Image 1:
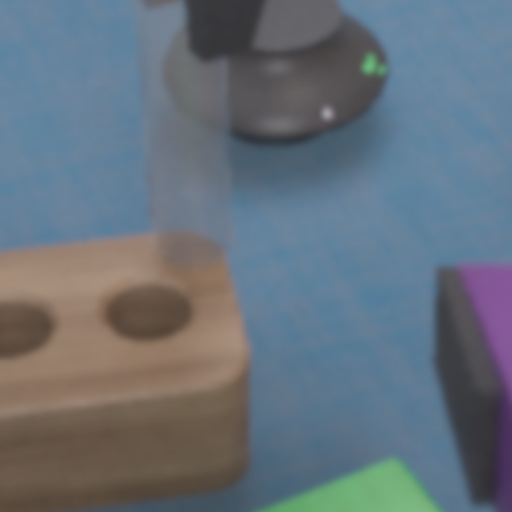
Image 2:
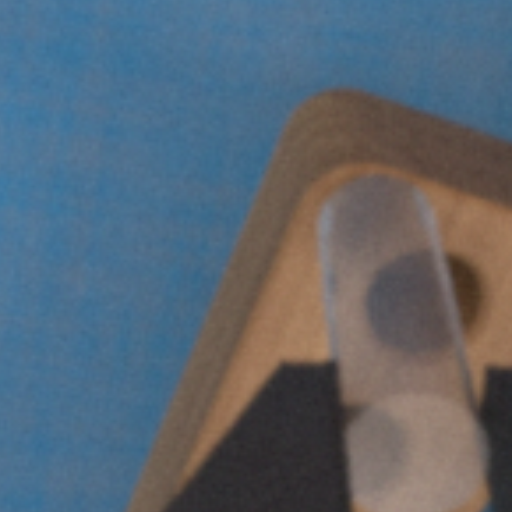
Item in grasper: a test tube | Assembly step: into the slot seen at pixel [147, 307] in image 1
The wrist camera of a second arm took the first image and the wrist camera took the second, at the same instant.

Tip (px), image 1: x=192, y=246
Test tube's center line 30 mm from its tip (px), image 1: x=182, y=54
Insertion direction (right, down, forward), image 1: [0.01, 0.74, 0.67]
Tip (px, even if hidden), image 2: x=375, y=225
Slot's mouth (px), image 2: x=424, y=306
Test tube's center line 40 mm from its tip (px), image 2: x=413, y=457
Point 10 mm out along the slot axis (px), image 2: x=439, y=358
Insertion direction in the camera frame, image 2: [-0.02, -0.55, 0.83]
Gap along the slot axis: 2.2 mm
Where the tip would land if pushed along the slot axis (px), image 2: x=372, y=215
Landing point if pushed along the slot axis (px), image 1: x=192, y=258
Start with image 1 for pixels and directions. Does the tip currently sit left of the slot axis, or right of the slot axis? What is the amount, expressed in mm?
Right, 6.3 mm
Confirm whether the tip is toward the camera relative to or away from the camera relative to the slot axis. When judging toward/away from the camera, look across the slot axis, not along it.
Away
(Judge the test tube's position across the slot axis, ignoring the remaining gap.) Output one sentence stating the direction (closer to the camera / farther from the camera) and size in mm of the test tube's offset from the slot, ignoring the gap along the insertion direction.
The test tube is 9.3 mm farther from the camera.
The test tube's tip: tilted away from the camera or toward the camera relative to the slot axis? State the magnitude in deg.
Toward, 3 deg
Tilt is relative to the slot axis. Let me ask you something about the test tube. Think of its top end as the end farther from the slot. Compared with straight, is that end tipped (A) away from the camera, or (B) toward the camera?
A
